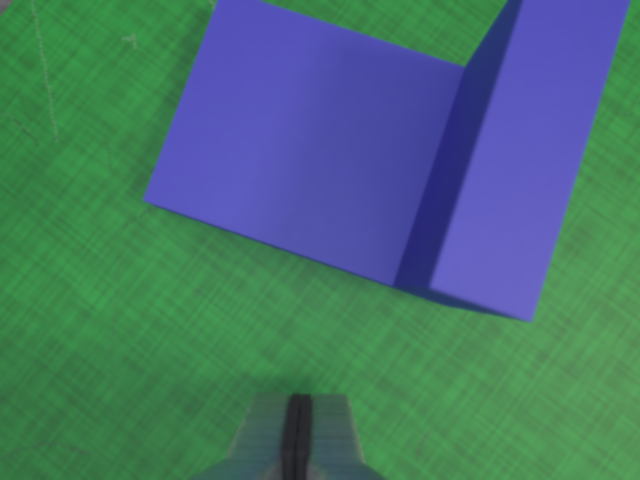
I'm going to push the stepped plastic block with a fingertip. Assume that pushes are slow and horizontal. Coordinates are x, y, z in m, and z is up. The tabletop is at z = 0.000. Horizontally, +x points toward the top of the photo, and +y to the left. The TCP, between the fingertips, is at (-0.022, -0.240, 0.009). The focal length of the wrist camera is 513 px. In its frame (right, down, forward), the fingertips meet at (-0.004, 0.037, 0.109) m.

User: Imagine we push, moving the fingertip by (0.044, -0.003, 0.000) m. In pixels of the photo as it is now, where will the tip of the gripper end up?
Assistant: (317, 210)

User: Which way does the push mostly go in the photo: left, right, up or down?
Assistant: up

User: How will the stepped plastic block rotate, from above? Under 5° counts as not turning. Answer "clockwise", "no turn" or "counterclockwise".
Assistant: clockwise

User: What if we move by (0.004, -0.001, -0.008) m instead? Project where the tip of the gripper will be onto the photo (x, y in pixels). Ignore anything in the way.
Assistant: (309, 388)

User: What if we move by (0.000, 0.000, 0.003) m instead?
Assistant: (300, 419)

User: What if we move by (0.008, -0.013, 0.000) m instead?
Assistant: (361, 376)
